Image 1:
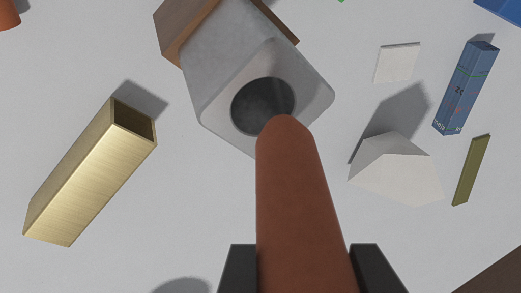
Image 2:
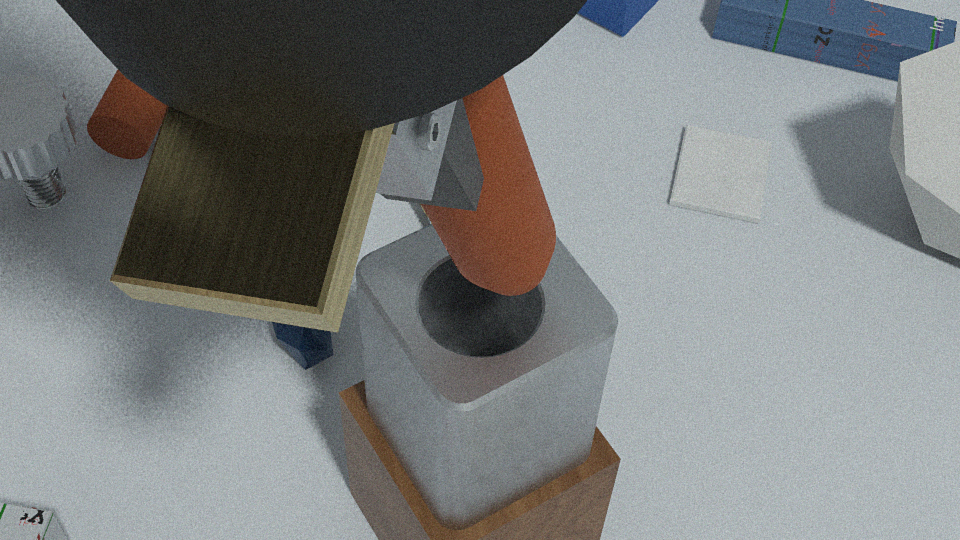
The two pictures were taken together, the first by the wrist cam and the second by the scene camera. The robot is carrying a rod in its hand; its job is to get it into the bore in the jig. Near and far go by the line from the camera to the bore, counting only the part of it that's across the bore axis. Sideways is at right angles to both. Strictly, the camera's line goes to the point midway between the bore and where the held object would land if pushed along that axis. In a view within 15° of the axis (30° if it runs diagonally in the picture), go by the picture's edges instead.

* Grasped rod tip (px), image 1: (282, 131)
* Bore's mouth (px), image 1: (263, 108)
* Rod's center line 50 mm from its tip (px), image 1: (297, 231)
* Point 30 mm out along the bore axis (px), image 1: (294, 162)
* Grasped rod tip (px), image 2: (513, 262)
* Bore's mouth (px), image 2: (480, 301)
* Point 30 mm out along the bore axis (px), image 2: (485, 203)
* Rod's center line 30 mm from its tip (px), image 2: (483, 195)
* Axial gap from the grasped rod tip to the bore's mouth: 8.4 mm
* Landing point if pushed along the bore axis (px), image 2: (510, 288)
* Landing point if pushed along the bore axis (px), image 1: (275, 118)

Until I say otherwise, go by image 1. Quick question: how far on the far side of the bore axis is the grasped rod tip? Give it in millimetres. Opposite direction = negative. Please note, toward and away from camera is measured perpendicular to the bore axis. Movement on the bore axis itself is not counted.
6.3

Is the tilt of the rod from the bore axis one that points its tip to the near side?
No

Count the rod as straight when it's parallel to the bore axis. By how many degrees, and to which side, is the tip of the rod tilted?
10° to the right

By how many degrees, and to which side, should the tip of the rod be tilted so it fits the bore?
10° to the left

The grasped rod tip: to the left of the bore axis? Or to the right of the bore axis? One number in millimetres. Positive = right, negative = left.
1.7

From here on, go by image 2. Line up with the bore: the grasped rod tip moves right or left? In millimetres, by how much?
Left, 5.6 mm

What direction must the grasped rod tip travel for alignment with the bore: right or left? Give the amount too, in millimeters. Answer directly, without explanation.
Left, 5.6 mm

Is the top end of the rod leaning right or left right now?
Left

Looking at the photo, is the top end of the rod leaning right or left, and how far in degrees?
Left, 11°
